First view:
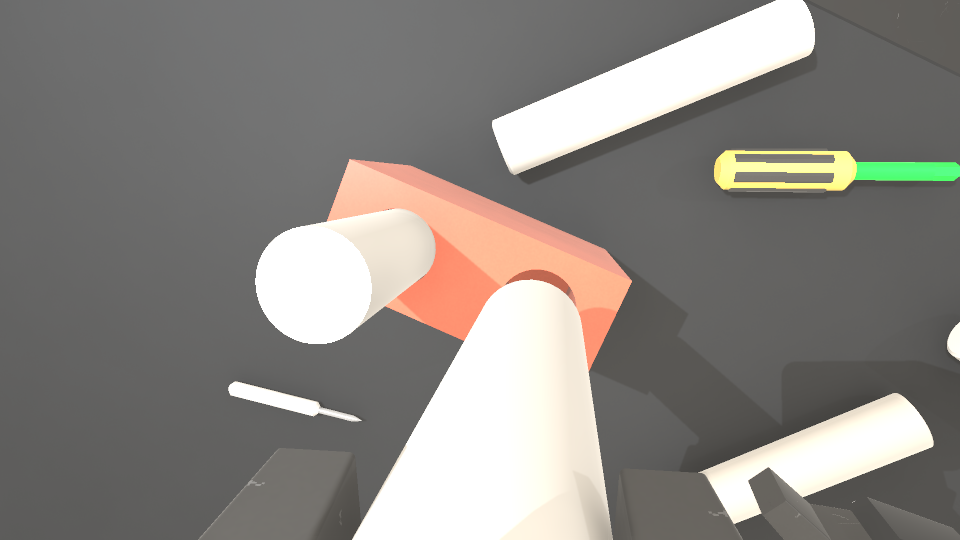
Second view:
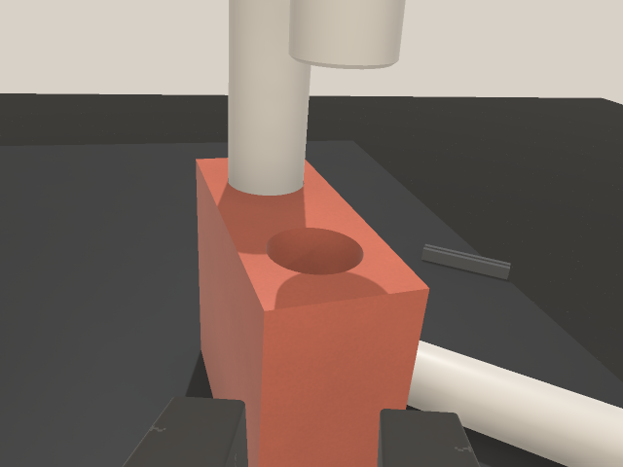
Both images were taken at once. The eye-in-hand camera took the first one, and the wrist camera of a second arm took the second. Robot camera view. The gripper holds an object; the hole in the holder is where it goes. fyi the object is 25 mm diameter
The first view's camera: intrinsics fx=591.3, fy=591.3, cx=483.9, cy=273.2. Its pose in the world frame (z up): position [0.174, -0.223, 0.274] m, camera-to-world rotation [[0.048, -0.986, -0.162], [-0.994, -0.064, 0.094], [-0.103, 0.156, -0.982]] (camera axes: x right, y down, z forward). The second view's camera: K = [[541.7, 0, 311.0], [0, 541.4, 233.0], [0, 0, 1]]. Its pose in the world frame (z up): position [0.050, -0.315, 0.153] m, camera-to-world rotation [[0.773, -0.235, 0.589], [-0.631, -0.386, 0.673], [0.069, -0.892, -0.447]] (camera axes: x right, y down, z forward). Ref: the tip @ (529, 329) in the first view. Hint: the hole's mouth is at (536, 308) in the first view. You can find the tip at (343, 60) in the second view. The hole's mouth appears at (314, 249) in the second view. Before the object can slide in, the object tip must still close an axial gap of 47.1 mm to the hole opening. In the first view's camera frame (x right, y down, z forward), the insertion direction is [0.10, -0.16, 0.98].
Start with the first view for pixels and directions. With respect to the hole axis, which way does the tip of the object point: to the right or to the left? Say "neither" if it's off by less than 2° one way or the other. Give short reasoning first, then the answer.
Tip at (529, 329)
50 mm back along its center line: (514, 410)
If it were straight, that would be at (521, 407)
The difference has a component of 6.7 px to the left
At about 6.24 px/mm, that's 6.7 / 6.24 = 1.1 mm
Its back end leans asin(1.1 / 50) = 1° that way, so its tip points to the right
So: neither
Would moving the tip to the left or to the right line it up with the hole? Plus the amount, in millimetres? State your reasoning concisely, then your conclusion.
Tip at (529, 329), hole at (536, 308)
Gap along the axis ≈ 47.1 mm
Pushed straight in, it lands at (533, 293)
Its miss has a component of 2.8 px to the left
Scale that way ≈ 3.12 px/mm
Offset = 2.8 / 3.12 = 0.9 mm
So: Right, 0.9 mm
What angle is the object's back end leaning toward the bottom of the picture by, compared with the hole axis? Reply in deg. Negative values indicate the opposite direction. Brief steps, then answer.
Tip at (529, 329)
50 mm back along its center line: (514, 410)
If it were straight, that would be at (521, 407)
The difference has a component of 3.5 px toward the bottom of the picture
At about 5.93 px/mm, that's 3.5 / 5.93 = 0.6 mm
Its back end leans asin(0.6 / 50) = 1° that way, so its tip points toward the top of the picture
So: 1
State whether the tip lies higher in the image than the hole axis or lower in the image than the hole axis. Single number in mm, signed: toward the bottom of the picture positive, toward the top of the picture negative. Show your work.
Tip at (529, 329), hole at (536, 308)
Gap along the axis ≈ 47.1 mm
Pushed straight in, it lands at (533, 293)
Its miss has a component of 15.4 px toward the top of the picture
Scale that way ≈ 3.04 px/mm
Offset = 15.4 / 3.04 = 5.1 mm
So: -5.1
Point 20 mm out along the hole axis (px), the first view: (535, 323)
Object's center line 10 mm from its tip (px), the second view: (346, 13)
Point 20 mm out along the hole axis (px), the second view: (320, 177)
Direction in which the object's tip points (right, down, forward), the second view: [-0.05, 0.90, 0.44]
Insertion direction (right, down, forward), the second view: [-0.07, 0.89, 0.45]
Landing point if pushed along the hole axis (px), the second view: (326, 242)
